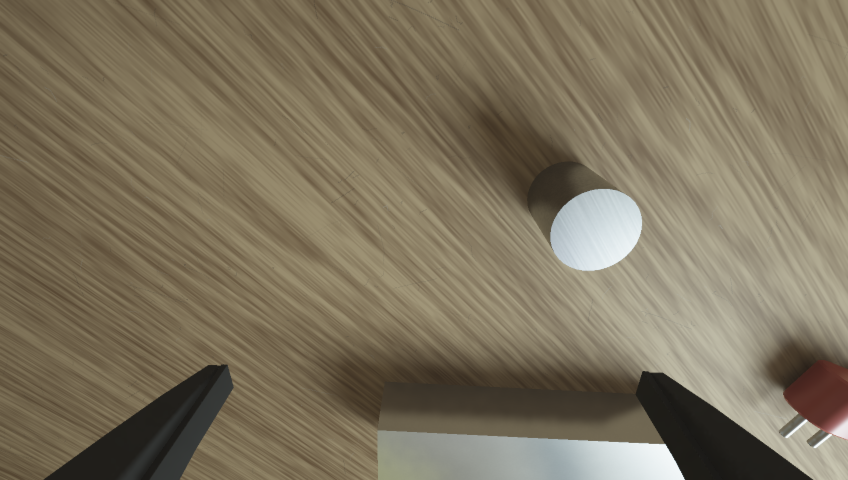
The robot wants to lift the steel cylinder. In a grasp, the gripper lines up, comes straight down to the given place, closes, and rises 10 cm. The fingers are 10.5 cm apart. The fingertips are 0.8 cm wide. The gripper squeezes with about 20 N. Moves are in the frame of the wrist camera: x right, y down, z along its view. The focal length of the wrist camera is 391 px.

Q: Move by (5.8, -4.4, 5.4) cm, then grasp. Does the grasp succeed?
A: Yes.

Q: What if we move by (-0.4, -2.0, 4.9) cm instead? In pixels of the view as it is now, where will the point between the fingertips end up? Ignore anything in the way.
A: (418, 281)

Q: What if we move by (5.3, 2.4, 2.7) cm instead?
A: (591, 422)
